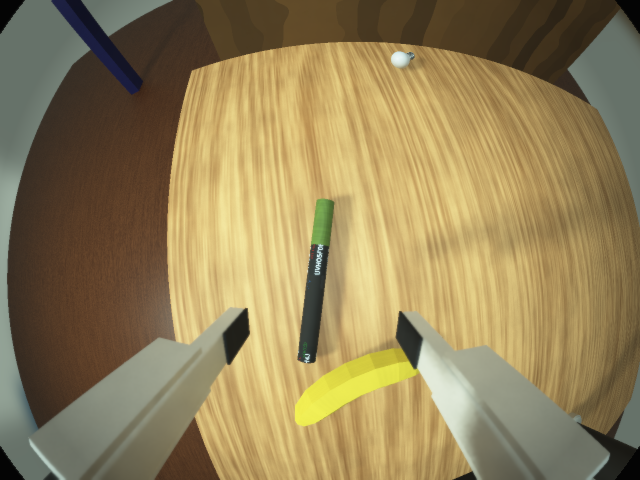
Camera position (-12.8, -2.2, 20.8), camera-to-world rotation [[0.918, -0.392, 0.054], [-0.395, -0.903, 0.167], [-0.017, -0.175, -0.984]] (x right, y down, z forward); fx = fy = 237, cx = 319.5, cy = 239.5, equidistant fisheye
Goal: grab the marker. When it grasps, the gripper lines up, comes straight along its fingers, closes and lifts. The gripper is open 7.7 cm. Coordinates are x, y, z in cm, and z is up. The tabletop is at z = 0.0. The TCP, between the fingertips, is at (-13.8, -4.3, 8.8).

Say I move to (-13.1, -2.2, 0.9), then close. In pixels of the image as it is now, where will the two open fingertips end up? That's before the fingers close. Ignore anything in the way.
(275, 280) and (366, 282)

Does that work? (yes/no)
yes
